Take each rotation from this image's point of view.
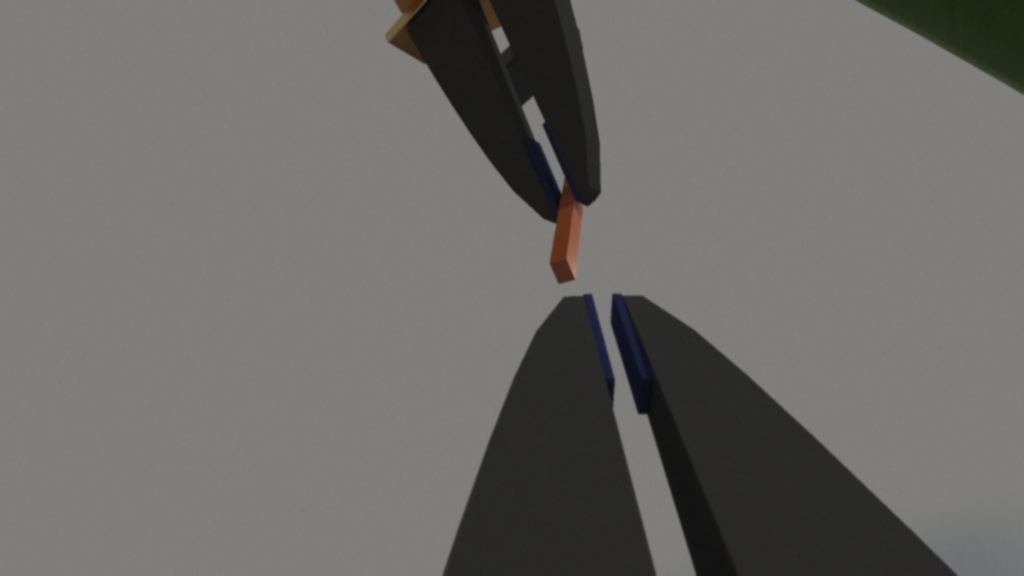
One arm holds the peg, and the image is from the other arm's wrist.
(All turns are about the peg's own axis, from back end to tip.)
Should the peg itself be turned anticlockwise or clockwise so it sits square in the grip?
anticlockwise
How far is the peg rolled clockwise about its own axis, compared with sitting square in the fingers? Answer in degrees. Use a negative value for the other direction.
20
